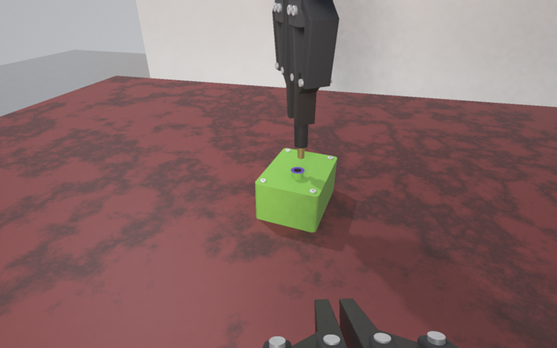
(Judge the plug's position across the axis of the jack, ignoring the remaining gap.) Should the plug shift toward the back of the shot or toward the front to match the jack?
Toward the front
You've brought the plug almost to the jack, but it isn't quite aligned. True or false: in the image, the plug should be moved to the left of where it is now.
True
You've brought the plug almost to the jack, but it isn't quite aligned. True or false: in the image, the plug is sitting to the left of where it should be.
False
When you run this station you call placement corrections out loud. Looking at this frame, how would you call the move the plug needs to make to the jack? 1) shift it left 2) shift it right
1
